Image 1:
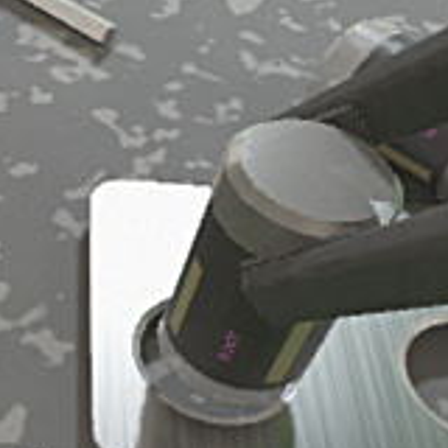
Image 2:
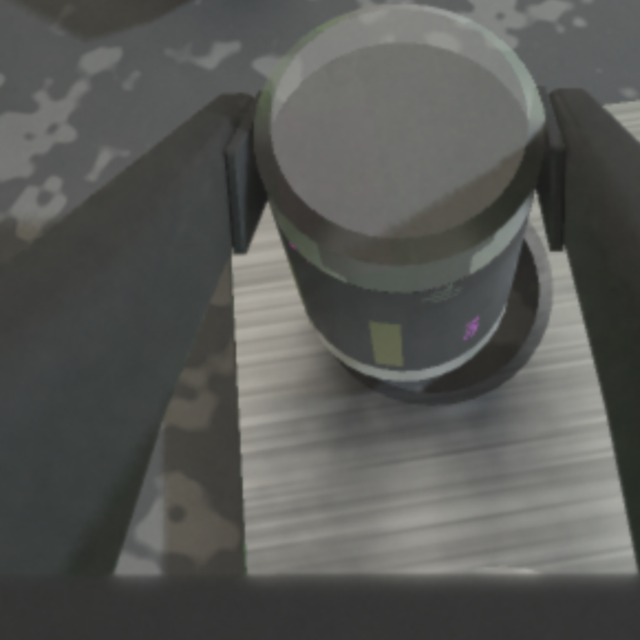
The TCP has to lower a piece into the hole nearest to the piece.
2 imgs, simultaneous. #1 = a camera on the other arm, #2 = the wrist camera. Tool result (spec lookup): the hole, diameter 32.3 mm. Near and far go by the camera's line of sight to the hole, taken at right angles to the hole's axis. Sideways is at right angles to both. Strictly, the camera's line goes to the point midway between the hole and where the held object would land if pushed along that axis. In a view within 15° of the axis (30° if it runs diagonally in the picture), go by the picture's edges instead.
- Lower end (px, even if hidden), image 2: (405, 278)
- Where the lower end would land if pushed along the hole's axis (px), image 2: (406, 292)
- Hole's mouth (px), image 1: (214, 354)
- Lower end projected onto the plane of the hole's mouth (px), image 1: (220, 369)
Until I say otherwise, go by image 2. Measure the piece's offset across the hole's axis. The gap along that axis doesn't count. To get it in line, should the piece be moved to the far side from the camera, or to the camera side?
To the far side from the camera, 1.2 mm.
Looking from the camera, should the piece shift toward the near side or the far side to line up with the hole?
Far side
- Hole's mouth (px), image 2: (432, 282)
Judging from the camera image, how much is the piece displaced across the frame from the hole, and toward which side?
4.0 mm toward the left
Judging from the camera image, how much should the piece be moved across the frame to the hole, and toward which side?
4.0 mm toward the right
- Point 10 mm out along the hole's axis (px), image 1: (226, 324)
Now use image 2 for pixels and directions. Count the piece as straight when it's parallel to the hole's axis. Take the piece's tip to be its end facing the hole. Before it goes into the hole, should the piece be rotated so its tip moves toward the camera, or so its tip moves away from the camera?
It should be rotated so its tip moves toward the camera.
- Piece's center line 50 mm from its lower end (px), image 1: (315, 172)
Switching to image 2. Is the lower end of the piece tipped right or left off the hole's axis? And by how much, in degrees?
Left, 1.1 deg
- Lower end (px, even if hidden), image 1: (226, 354)
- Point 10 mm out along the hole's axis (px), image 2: (432, 257)
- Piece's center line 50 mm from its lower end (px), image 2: (399, 120)
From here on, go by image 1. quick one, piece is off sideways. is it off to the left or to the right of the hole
to the right
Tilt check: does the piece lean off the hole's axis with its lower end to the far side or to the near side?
Near side
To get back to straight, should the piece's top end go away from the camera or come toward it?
Toward
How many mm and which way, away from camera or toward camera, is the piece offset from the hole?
3.5 mm toward the camera.
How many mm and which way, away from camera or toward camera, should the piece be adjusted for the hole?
3.5 mm away from the camera.
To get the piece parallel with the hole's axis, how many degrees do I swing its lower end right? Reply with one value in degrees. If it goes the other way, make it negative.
2.4
